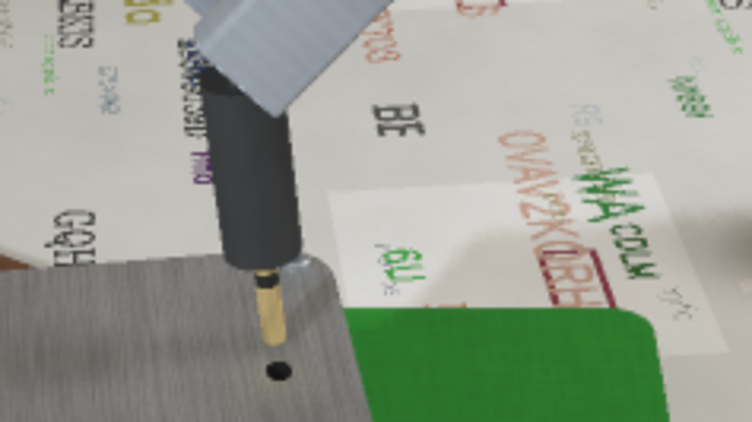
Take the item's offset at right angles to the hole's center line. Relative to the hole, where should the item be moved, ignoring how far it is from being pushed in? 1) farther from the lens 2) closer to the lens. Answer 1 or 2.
2
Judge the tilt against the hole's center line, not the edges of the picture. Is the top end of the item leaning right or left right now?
Left
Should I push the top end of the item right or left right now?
Right
